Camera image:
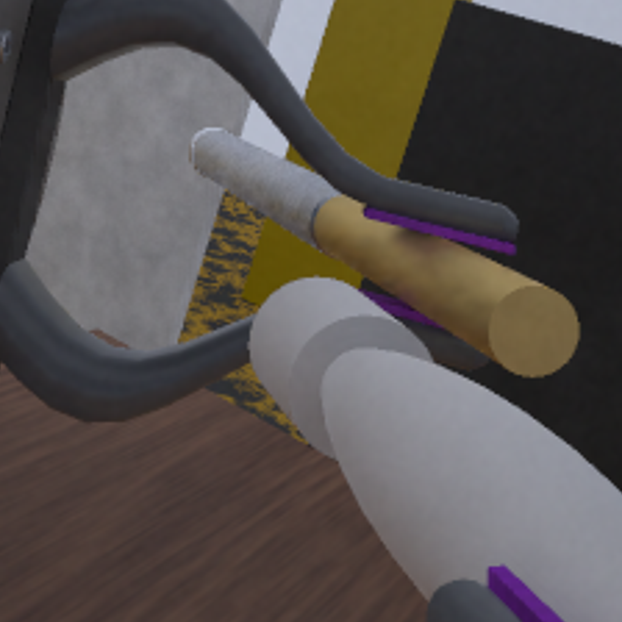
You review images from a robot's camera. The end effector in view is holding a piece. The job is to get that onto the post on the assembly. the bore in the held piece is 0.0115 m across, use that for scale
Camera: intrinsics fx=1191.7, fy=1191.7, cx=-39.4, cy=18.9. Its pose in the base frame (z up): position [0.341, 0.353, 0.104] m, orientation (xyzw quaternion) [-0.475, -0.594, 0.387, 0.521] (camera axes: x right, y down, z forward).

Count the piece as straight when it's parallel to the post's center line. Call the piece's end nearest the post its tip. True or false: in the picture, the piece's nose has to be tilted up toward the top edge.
False
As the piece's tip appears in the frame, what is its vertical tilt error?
Tip tilted up
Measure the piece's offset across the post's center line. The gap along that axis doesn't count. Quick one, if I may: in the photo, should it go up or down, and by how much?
Up, 1 mm
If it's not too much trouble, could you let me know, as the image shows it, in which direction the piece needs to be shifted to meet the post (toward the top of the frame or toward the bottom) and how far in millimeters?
Toward the top of the frame, 1 mm
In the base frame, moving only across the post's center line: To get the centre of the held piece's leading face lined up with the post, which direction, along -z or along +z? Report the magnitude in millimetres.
+z, 7 mm
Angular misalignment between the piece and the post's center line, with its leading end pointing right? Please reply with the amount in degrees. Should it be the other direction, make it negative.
0
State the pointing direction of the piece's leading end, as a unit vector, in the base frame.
[-0.99, -0.01, -0.12]
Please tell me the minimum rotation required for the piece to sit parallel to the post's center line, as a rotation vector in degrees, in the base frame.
[0, -1, 0]
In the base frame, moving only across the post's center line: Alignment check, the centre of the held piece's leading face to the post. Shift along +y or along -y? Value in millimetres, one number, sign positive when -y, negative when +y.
-24
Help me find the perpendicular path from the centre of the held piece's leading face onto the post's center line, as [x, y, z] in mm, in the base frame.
[-1.1, 24.5, 7.3]
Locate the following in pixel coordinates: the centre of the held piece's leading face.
[315, 342]
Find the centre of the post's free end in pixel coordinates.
[533, 331]
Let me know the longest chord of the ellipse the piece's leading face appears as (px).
135 px
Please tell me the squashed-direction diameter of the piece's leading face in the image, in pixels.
130 px
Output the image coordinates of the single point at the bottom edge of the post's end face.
[533, 377]
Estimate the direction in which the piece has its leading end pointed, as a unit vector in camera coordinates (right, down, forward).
[-0.03, -0.05, 1.00]
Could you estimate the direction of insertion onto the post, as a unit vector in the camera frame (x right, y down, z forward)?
[-0.03, -0.02, 1.00]
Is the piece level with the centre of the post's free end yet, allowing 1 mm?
Yes
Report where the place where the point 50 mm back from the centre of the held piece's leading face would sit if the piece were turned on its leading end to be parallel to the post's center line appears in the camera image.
[541, 547]
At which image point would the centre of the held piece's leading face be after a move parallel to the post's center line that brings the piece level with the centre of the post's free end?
[314, 341]
